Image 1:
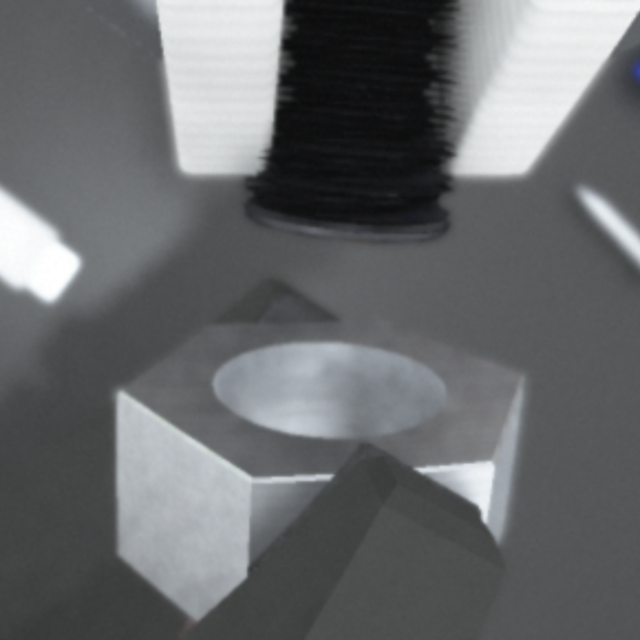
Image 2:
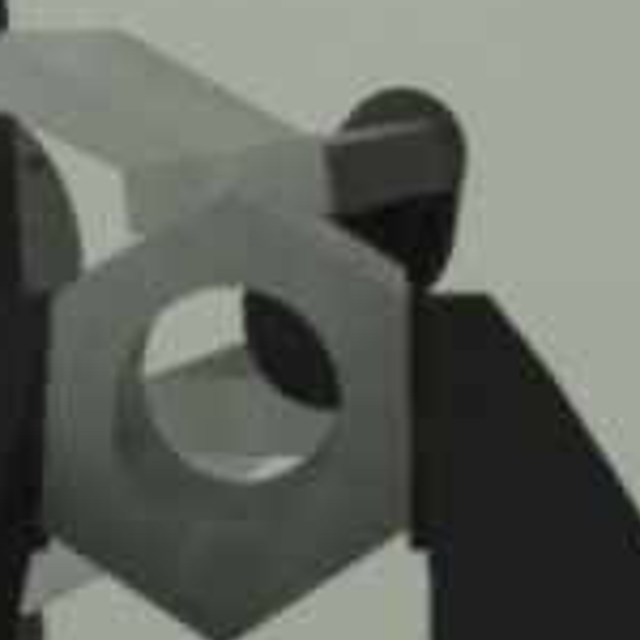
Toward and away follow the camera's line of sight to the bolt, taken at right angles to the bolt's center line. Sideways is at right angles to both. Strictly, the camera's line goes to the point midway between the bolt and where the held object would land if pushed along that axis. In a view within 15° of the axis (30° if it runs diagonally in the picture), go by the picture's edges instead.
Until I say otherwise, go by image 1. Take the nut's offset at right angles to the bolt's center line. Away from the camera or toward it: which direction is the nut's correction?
Away from the camera.
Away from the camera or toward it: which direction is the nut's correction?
Away from the camera.
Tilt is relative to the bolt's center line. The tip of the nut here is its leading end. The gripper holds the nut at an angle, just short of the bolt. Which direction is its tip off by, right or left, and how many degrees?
Left, 2 degrees
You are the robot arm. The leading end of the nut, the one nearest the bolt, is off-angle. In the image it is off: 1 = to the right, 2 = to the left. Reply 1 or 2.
2
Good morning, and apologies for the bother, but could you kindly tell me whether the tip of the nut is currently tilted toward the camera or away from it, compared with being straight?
Toward
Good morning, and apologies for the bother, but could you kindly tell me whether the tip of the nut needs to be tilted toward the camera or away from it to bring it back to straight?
Away
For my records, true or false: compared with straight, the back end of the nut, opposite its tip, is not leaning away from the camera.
False
